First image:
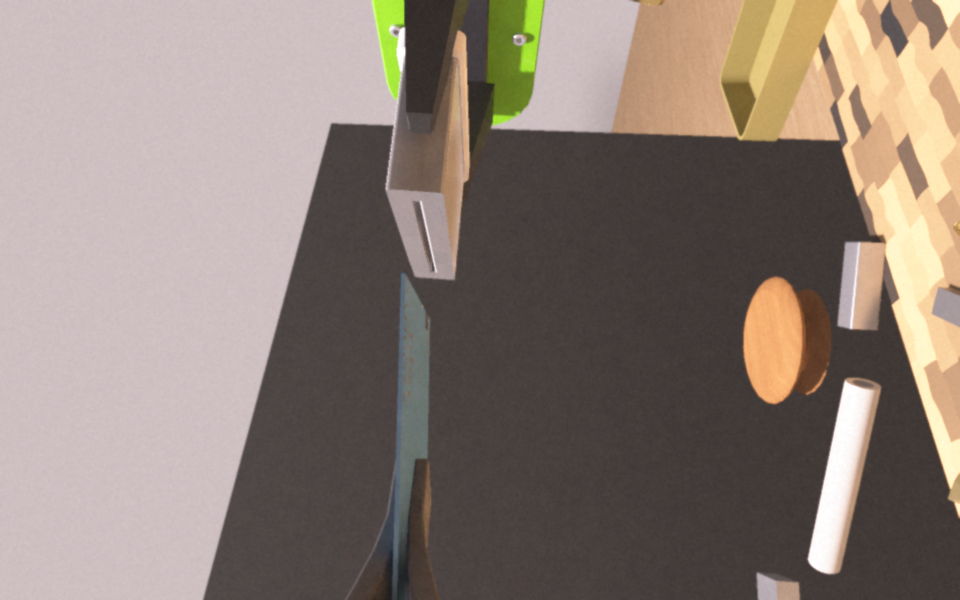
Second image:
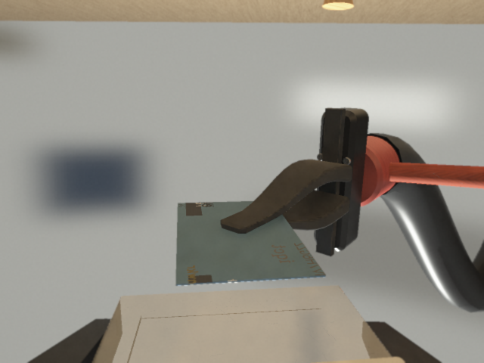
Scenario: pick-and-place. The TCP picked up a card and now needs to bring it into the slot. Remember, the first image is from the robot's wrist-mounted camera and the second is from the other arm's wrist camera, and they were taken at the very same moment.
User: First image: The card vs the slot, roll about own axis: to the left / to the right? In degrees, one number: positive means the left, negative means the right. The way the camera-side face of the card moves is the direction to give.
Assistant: 1
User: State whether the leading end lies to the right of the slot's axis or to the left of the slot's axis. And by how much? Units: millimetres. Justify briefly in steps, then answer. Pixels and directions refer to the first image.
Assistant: Leading end at [417, 299], slot at [426, 243]
Gap along the axis ≈ 18.6 mm
Pushed straight in, it lands at [425, 231]
Its miss has a component of 2.4 px to the left
Scale that way ≈ 3.7 px/mm
Offset = 2.4 / 3.7 = 0.6 mm
Answer: left, 0.6 mm
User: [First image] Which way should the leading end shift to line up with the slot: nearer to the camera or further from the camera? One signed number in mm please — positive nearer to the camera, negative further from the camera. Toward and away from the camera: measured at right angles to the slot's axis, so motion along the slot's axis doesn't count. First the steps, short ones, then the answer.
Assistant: The first image: leading end at [417, 299], slot at [426, 243]
The second image: leading end at [253, 280], slot at [233, 310]
Let g be the gap along the axis, d the offset away from the first image's camera, and s the offset to the right in the first image
s ≈ -0.6 mm
In the first image it looks 14.6 mm out along the axis: 0.94 g + 0.34 d = 14.6
In the second image it looks 8.5 mm across the axis (right is positive): -1.0 d = 8.5
Solving: g = 18.6 mm, d = -8.5 mm
Answer: -8.5
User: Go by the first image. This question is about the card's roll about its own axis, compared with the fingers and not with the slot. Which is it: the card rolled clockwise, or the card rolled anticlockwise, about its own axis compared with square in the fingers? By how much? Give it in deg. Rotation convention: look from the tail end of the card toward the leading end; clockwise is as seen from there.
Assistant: anticlockwise, 1 degree
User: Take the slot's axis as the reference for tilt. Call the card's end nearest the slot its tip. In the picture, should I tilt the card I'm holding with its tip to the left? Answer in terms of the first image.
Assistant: No
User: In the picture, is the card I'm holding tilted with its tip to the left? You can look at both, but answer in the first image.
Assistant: Yes
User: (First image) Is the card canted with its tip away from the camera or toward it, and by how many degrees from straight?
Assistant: Tip toward the camera, 3°
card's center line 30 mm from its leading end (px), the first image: [415, 418]
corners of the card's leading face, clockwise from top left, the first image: [402, 274], [406, 274], [429, 317], [426, 317]
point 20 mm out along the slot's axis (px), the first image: [419, 312]
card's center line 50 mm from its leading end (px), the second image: [234, 226]
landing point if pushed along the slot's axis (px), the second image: [260, 307]
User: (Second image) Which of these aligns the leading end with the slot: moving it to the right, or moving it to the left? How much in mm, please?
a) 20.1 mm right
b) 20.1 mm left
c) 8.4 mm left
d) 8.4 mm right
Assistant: c
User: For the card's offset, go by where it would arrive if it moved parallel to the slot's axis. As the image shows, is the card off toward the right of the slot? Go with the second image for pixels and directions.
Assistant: Yes
